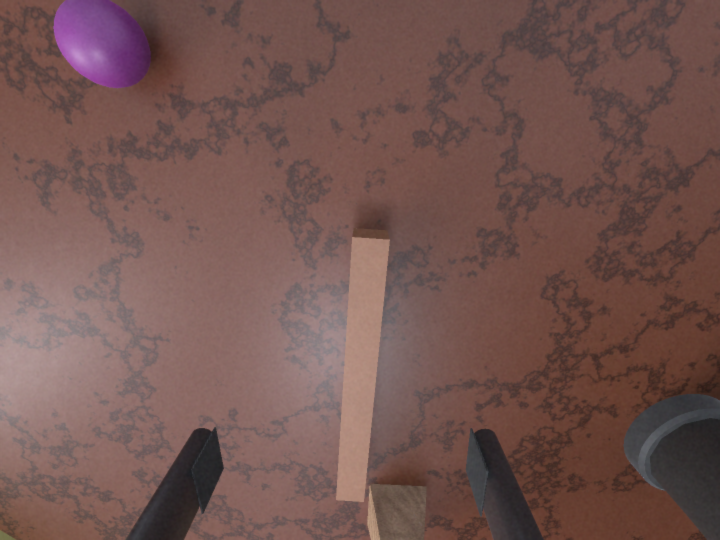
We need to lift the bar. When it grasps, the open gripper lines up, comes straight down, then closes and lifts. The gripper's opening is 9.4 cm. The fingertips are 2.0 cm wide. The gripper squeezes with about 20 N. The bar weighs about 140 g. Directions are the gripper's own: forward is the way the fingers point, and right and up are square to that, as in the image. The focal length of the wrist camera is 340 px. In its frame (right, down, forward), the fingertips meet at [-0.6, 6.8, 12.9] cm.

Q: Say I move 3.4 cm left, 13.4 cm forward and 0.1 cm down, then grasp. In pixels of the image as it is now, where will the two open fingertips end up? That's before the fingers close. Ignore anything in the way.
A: [248, 303] and [372, 302]

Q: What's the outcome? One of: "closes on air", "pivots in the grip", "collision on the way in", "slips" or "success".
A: collision on the way in

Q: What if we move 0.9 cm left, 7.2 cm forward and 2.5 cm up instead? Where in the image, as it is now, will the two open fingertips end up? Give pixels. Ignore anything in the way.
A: [249, 307] and [418, 306]

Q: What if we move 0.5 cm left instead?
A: [206, 448] and [454, 449]

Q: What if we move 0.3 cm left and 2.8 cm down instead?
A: [224, 500] and [455, 502]

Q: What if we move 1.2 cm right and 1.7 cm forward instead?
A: [264, 415] and [485, 415]
